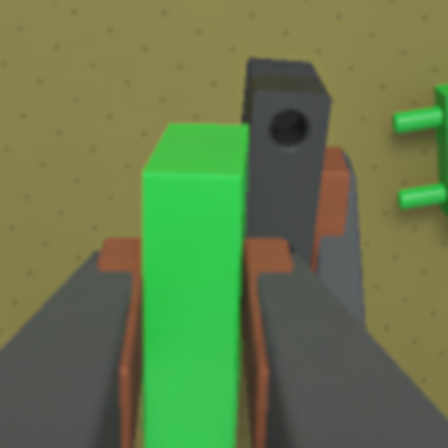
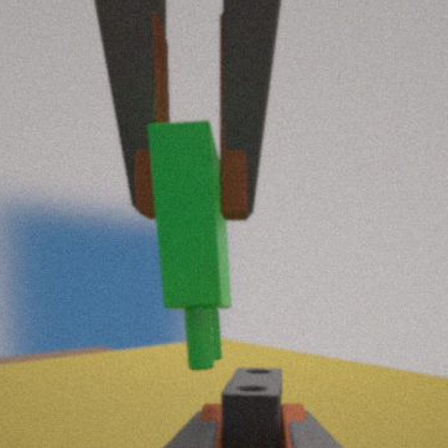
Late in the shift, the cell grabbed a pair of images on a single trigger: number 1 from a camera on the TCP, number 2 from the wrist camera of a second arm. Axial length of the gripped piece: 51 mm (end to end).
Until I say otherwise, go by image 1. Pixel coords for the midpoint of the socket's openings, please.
[281, 196]
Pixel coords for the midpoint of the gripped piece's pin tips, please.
[211, 220]
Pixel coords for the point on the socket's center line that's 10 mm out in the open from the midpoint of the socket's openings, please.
[286, 214]
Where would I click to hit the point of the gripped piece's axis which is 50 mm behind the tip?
[190, 323]
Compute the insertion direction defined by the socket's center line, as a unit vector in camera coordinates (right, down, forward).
[0.01, -0.38, 0.93]
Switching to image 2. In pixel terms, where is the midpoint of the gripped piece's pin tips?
[206, 364]
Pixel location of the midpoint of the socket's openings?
[255, 379]
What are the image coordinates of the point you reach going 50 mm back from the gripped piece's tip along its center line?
[191, 155]
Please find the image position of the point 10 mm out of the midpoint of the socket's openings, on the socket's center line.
[256, 341]
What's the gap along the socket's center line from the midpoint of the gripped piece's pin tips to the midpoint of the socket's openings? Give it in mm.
4.4 mm
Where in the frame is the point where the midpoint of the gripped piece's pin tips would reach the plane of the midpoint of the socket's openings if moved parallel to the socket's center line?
[207, 381]
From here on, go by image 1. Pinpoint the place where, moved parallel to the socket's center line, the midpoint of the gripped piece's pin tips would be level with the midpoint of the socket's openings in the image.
[211, 212]
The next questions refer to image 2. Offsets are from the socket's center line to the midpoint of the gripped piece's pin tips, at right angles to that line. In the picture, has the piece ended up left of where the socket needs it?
Yes
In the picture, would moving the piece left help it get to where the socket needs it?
No
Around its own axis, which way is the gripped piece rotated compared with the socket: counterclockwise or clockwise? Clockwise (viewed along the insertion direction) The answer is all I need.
Counterclockwise
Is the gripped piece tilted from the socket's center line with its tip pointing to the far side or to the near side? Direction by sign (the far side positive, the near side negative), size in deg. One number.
-4
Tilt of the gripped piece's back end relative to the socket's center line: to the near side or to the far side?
Far side
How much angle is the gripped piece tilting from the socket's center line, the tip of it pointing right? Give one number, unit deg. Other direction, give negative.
3
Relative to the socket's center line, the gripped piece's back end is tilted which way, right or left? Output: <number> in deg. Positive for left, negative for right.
3
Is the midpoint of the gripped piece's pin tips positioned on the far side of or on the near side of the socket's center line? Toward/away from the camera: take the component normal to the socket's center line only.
Near side
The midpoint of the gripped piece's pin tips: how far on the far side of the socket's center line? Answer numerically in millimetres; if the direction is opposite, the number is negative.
-2.7
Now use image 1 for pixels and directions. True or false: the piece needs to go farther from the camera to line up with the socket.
False
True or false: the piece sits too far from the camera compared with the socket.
True
